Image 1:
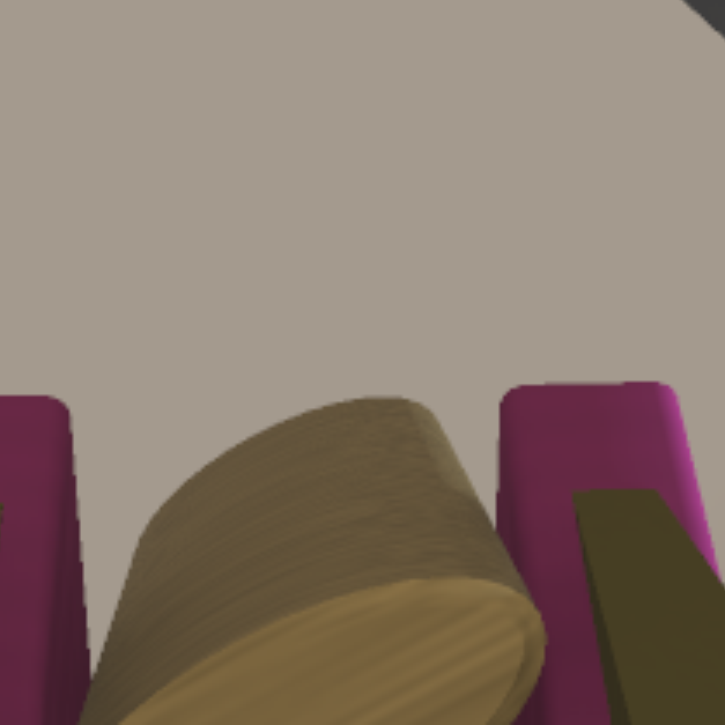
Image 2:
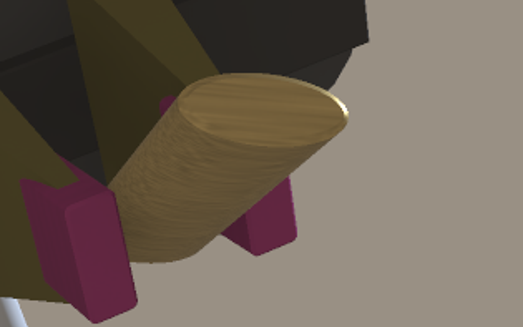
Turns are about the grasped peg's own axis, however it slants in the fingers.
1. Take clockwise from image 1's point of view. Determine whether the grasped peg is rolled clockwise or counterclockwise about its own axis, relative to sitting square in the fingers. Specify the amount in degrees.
counterclockwise, 26 degrees
